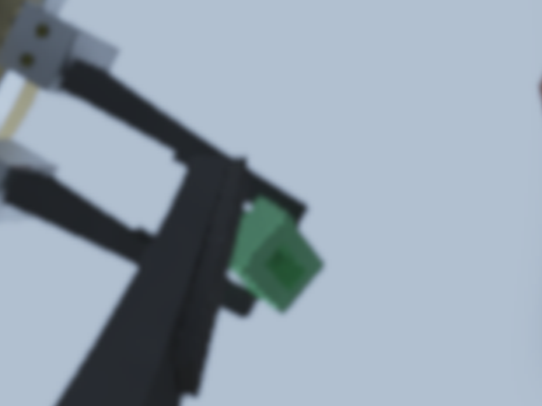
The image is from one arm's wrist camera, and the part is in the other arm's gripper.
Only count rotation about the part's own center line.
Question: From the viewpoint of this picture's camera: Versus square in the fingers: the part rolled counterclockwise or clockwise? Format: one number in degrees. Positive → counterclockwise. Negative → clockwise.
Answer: -19
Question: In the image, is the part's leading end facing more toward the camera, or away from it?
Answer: toward
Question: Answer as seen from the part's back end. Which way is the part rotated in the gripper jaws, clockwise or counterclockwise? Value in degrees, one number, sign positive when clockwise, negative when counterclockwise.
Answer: -19
